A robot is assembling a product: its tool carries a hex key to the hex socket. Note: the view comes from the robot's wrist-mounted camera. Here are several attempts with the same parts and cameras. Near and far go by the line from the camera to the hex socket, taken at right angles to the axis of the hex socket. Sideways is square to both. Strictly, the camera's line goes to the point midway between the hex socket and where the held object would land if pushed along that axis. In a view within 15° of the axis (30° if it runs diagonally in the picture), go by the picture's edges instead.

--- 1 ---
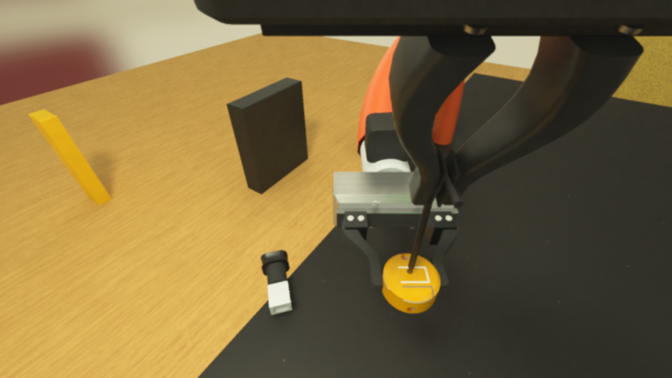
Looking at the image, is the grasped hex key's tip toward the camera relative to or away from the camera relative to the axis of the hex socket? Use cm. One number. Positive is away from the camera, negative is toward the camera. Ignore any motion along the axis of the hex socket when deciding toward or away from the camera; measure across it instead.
0.00

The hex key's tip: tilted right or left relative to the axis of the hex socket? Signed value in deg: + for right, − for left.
0

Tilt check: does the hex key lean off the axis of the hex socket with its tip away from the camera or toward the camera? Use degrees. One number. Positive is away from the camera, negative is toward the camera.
0
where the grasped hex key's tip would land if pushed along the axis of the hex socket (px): (409, 271)
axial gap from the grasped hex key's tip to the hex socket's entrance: 0.43 cm

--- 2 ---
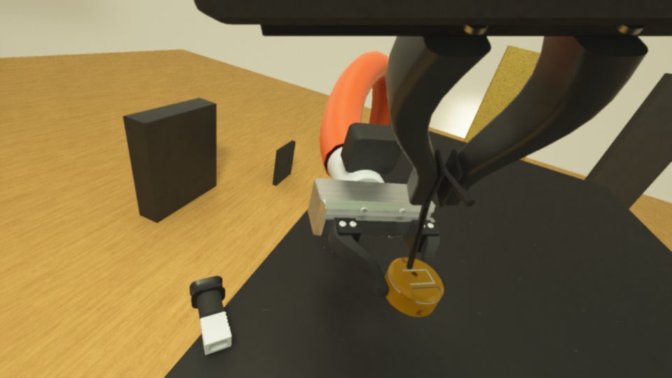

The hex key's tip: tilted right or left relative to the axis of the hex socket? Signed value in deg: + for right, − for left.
6

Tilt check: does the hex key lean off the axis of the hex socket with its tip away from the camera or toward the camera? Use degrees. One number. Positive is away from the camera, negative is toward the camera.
13
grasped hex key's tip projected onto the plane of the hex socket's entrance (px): (407, 270)
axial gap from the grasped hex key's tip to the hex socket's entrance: 0.31 cm

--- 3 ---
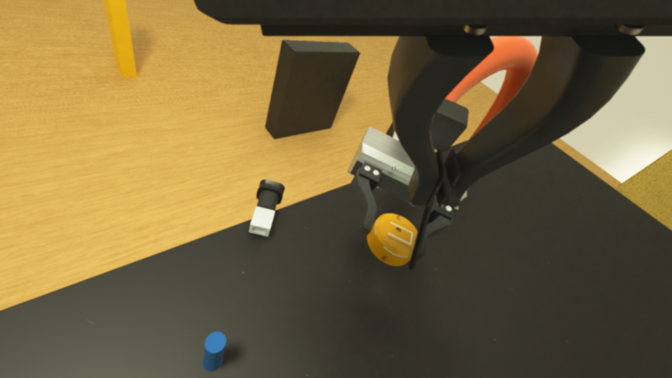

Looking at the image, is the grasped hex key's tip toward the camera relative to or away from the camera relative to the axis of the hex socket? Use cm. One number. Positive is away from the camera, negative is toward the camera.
-2.08

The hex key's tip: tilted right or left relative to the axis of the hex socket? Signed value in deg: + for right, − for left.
19
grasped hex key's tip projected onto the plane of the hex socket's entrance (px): (409, 269)
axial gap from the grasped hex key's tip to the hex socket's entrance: 0.29 cm

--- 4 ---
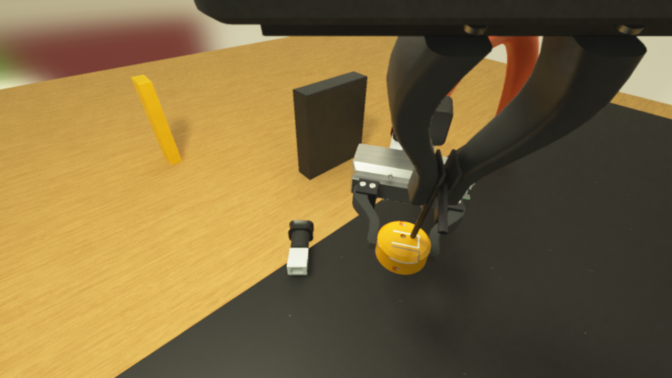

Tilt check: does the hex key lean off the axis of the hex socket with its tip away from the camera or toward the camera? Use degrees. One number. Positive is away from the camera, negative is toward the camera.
21
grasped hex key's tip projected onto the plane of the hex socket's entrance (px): (412, 237)
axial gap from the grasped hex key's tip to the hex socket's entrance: 0.10 cm

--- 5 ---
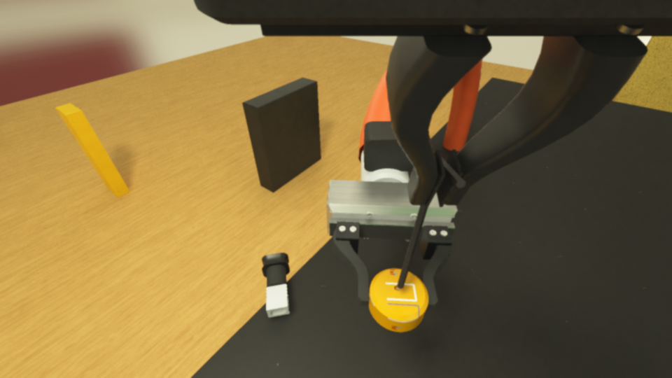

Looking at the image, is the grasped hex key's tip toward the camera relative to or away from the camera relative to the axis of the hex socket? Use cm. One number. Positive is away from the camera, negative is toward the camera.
-0.46

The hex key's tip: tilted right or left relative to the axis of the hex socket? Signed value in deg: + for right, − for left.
-2

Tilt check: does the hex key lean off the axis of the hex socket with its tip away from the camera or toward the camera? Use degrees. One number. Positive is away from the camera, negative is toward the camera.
-16
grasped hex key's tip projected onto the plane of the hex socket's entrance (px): (397, 295)
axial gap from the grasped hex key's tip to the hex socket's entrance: 0.95 cm

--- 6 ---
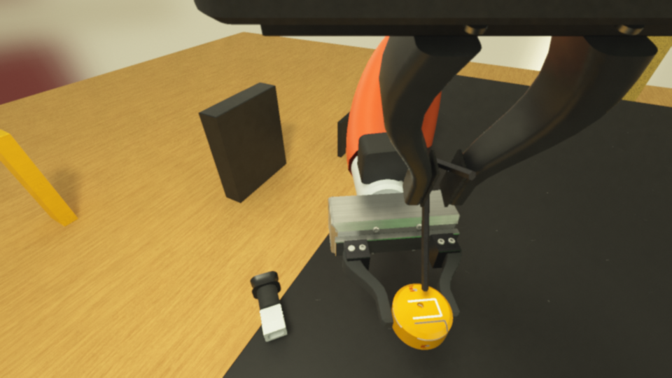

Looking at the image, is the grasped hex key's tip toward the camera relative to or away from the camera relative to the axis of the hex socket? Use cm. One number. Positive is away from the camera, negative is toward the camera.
0.10

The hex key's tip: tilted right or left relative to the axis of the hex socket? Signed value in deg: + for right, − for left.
13

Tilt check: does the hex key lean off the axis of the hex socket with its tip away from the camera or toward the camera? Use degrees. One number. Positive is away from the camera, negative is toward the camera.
-11
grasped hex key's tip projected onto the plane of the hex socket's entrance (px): (420, 303)
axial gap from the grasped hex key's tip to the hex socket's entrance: 1.58 cm

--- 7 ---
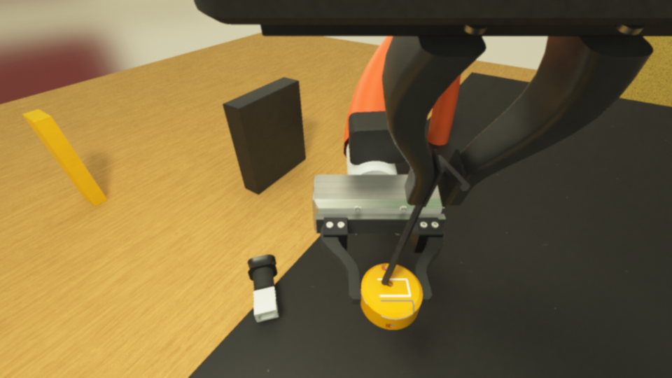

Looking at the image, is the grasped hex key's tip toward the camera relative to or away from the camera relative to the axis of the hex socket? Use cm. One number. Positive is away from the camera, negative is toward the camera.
-0.11

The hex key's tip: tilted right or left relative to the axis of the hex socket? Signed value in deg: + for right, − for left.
-11

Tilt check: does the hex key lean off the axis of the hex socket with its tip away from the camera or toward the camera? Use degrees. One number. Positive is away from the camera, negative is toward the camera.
-17
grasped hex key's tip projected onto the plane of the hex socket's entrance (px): (383, 284)
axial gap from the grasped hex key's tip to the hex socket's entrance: 0.07 cm

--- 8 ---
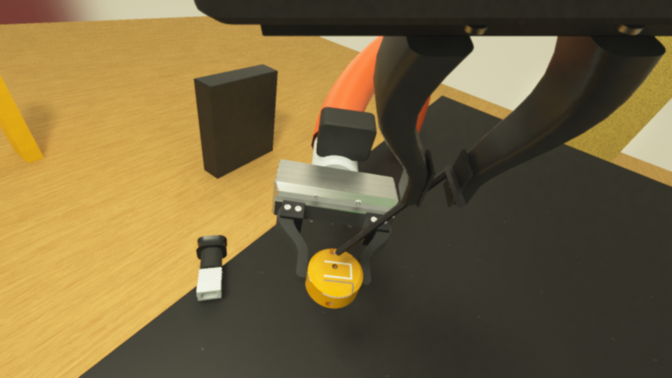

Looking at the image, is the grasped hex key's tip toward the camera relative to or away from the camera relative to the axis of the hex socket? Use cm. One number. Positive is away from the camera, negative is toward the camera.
-0.26

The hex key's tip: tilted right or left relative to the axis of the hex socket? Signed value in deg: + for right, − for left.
-28

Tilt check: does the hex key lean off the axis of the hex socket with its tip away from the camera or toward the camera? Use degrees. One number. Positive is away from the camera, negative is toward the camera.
-8
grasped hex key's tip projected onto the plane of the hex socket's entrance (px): (332, 269)
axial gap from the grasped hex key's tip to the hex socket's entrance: 1.64 cm
